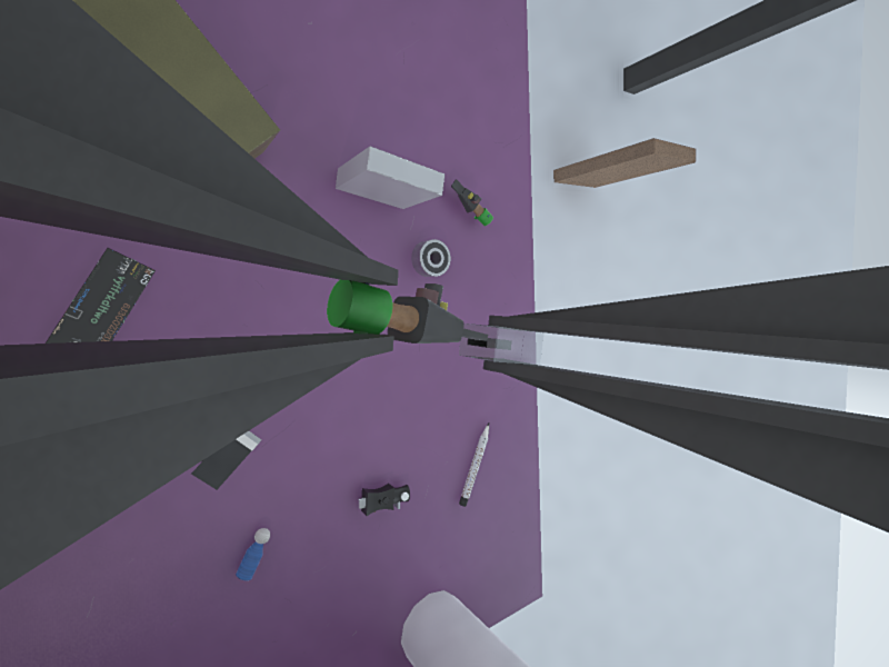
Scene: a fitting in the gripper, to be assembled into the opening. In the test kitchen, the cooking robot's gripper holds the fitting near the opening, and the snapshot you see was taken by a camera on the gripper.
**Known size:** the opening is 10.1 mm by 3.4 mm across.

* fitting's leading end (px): x=478, y=336
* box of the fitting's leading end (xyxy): [469, 332, 488, 340]
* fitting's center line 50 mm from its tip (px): x=347, y=304
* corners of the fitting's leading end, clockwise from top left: x=470, y=332, x=488, y=334, x=487, y=340, x=469, y=338
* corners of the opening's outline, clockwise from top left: x=468, y=335, x=487, y=337, x=486, y=347, x=466, y=344
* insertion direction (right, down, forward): [0.76, 0.09, 0.64]
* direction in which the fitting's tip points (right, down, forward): [0.73, 0.18, 0.66]
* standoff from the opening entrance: 3.4 mm
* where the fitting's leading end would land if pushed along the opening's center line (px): x=486, y=337

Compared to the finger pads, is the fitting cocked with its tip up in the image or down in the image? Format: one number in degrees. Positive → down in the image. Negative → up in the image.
8

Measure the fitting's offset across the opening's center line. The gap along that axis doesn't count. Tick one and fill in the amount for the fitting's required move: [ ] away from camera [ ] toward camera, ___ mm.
Away from camera, 4.2 mm

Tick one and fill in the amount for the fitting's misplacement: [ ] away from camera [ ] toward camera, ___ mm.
Toward camera, 4.2 mm

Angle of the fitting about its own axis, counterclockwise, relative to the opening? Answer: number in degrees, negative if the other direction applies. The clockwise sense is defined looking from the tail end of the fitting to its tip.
0

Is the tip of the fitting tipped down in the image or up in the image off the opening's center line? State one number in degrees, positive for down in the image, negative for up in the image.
5

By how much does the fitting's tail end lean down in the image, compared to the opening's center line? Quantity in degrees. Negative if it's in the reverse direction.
-5

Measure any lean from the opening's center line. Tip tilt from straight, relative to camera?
2° away from the camera.

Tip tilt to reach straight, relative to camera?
2° toward the camera.

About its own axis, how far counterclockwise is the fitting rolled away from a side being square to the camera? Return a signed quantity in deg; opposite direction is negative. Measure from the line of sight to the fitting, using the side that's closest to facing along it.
5
